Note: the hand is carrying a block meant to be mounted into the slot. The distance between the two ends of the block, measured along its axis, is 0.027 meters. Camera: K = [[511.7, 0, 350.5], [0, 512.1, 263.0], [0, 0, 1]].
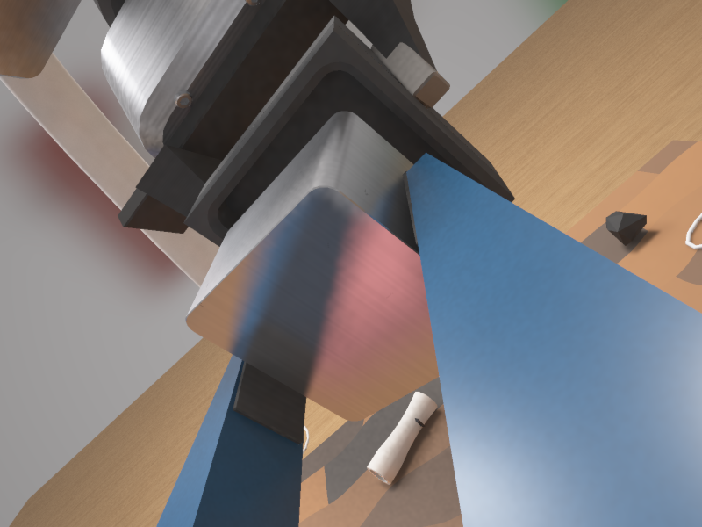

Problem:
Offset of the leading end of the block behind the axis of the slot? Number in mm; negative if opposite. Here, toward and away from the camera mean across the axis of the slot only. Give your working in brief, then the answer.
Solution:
Leading end at [355, 239], slot at [348, 211]
Gap along the axis ≈ 7.7 mm
Pushed straight in, it lands at [354, 223]
Its miss has a component of 12.8 px away from the viewer
Scale that way ≈ 3.74 px/mm
Offset = 12.8 / 3.74 = 3.4 mm
=> 3.4

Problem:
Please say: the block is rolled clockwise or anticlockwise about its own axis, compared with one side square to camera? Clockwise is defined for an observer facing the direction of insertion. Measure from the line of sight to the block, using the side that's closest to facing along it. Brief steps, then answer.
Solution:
Across its leading end, its midline runs from [275, 178] to [425, 292]
Square to the camera, that would run from [257, 223] to [454, 255]
So it's rolled about 34° clockwise
=> clockwise

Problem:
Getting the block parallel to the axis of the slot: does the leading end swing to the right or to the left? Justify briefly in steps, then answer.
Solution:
Leading end at [355, 239]
20 mm back along its center line: [345, 300]
If it were straight, that would be at [358, 290]
The difference has a component of 13.1 px to the left
At about 5.09 px/mm, that's 13.1 / 5.09 = 2.6 mm
Its back end leans asin(2.6 / 20) = 7° that way, so its leading end points to the right
=> left

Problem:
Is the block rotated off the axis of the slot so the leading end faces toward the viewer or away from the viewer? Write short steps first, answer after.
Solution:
Leading end at [355, 239]
20 mm back along its center line: [345, 300]
If it were straight, that would be at [358, 290]
The difference has a component of 10.6 px away from the viewer
At about 4.13 px/mm, that's 10.6 / 4.13 = 2.6 mm
Its back end leans asin(2.6 / 20) = 7° that way, so its leading end points toward the viewer
=> toward

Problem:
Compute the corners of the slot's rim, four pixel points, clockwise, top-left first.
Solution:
[336, 63], [489, 200], [357, 321], [208, 221]

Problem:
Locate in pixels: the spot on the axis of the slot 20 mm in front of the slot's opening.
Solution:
[349, 255]

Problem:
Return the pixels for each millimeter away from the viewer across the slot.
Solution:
3.8
